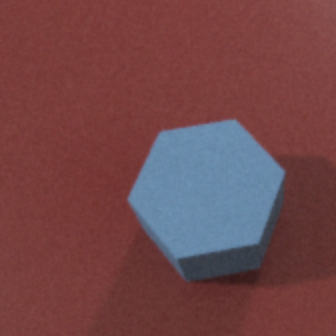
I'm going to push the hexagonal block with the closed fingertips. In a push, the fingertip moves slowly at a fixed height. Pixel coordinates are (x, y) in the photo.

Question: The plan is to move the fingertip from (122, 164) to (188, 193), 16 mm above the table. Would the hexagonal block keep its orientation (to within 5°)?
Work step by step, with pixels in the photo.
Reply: In the photo, it goes mostly right.
The center of mass is at (210, 201).
The push's line passes through the center of mass.
Pushing right, through the center of mass, slides it with almost no turn.
Answer: Yes.
